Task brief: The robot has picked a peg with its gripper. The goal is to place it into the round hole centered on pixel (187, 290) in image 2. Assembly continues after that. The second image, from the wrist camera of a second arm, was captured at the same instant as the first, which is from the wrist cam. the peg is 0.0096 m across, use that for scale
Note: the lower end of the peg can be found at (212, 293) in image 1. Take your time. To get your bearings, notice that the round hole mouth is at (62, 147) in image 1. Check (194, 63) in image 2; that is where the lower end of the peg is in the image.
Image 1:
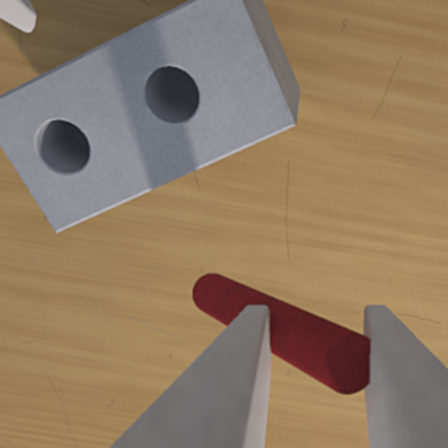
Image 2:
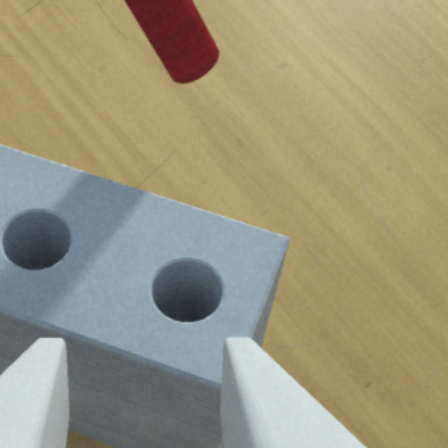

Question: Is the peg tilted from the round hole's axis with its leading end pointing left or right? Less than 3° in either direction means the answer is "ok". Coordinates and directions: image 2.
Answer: Right
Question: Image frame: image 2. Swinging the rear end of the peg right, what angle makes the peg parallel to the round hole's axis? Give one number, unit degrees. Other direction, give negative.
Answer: 29
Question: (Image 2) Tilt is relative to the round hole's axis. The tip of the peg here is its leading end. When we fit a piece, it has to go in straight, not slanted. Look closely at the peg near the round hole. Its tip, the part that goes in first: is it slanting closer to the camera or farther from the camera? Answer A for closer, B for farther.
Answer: A
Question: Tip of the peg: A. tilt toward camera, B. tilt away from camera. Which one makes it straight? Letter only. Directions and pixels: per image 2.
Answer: B
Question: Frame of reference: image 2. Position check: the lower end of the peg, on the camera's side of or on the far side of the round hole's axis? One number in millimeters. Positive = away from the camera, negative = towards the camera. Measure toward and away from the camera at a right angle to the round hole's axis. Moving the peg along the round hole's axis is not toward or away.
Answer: 44.2
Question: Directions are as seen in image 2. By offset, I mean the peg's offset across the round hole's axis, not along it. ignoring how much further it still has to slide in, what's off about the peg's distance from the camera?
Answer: it's too far
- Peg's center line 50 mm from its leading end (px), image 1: (305, 340)
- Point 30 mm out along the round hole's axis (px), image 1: (8, 186)
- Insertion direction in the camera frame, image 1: [0.00, -0.48, 0.88]
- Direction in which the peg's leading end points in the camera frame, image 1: [-0.45, -0.23, 0.86]
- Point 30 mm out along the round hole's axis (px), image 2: (195, 173)
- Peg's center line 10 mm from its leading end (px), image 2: (168, 18)
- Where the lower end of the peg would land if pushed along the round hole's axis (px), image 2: (194, 73)
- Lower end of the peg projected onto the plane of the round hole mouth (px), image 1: (213, 288)
